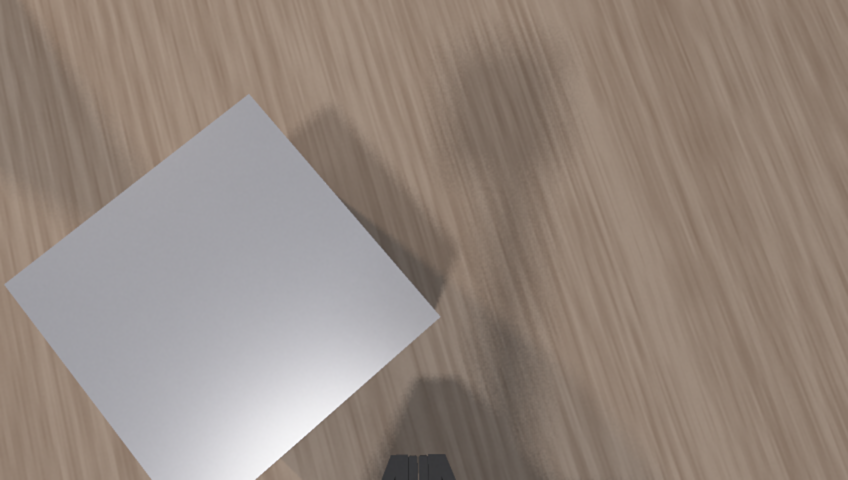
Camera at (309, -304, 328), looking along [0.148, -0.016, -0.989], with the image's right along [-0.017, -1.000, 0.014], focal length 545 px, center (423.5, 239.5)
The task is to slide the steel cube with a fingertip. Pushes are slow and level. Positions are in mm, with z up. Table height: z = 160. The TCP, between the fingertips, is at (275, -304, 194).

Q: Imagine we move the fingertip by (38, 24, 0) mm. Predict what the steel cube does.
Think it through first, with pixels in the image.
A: The push goes from (418, 470) to (316, 307).
In the image, it goes mostly up.
The center of mass is at (264, 305). Projected to the push's height, it's at (260, 304).
The push's line passes right of the center of mass.
Pushing up, right of the center of mass, turns it counterclockwise.
Answer: It slides, and turns counterclockwise by about 15° (seen from above).
